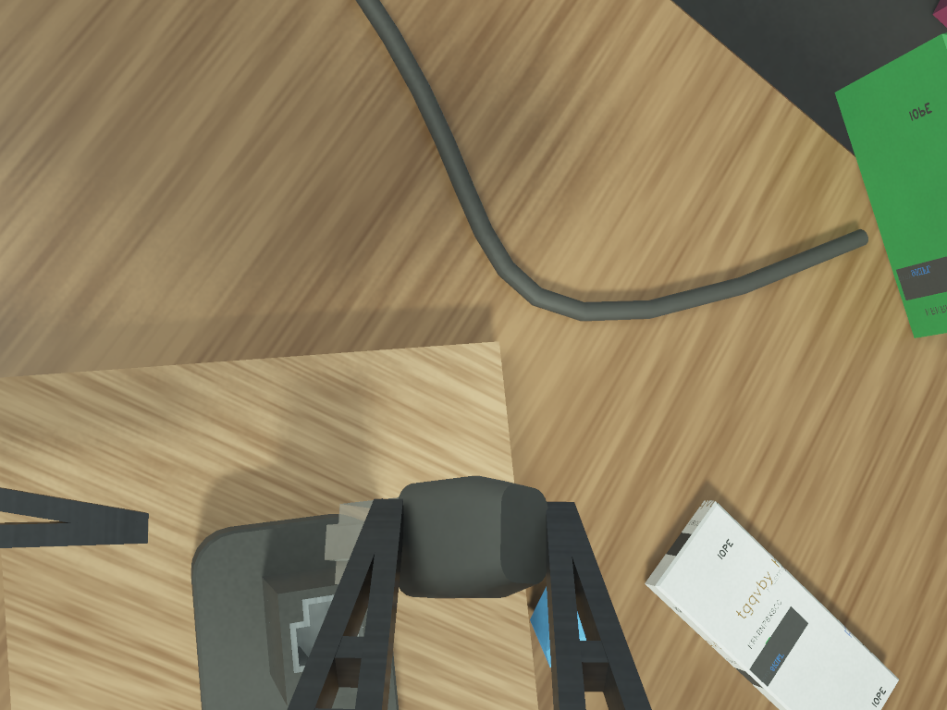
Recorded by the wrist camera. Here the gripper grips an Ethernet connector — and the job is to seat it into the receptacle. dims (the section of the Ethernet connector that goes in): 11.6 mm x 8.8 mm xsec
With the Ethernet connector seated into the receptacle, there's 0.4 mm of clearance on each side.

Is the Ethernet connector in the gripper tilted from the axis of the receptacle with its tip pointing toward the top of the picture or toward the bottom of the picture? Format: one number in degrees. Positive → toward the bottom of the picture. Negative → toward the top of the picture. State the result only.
6
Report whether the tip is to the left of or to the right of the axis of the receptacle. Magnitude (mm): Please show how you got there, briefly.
Tip at (353, 545), receptacle at (335, 640)
Gap along the axis ≈ 9.2 mm
Pushed straight in, it lands at (342, 540)
Its miss has a component of 5.2 px to the right
Scale that way ≈ 6.32 px/mm
Offset = 5.2 / 6.32 = 0.8 mm
So: 0.8 mm right
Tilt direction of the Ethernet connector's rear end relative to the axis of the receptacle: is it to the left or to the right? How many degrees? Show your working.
Tip at (353, 545)
30 mm back along its center line: (505, 535)
If it were straight, that would be at (402, 566)
The difference has a component of 112.5 px to the right
At about 7.71 px/mm, that's 112.5 / 7.71 = 14.6 mm
Its rear end leans asin(14.6 / 30) = 29° that way, so its tip points to the left
So: 29° right
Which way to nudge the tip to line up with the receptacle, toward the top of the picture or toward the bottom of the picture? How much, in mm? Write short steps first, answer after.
Tip at (353, 545), receptacle at (335, 640)
Gap along the axis ≈ 9.2 mm
Pushed straight in, it lands at (342, 540)
Its miss has a component of 99.9 px toward the top of the picture
Scale that way ≈ 6.49 px/mm
Offset = 99.9 / 6.49 = 15.4 mm
So: 15.4 mm down
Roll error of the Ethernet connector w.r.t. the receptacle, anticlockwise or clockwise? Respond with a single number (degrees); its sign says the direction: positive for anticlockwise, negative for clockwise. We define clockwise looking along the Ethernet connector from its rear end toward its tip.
-13
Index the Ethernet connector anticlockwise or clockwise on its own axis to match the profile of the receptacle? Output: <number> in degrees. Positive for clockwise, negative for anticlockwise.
-13
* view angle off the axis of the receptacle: 14°
